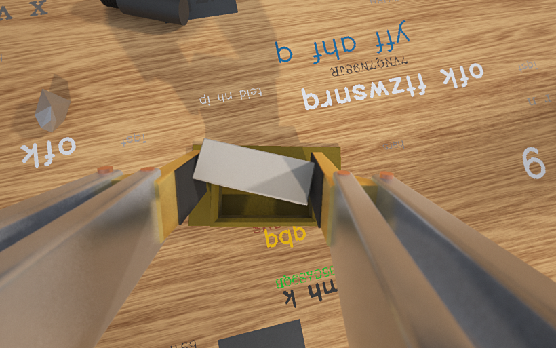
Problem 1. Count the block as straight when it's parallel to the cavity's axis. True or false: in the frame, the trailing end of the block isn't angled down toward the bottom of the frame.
True

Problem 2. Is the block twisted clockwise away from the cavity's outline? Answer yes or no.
Yes

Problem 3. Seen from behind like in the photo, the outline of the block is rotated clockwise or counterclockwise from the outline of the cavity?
clockwise

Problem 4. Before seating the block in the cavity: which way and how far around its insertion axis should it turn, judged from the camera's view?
counterclockwise 13°

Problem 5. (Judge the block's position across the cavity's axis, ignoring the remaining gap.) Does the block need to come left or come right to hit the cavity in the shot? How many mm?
Right, 3.6 mm

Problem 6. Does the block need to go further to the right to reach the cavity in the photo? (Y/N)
Y

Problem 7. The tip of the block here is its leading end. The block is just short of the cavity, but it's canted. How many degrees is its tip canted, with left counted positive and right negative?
-3°

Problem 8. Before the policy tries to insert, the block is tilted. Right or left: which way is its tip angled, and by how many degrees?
Right, 3 degrees

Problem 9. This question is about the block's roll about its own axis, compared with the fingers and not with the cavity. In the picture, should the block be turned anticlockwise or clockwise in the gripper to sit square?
anticlockwise

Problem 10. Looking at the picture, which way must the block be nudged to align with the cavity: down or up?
Down

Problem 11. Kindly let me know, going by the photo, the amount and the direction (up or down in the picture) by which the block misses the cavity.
Up, 12.7 mm

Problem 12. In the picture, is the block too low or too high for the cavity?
It's too high in the picture.
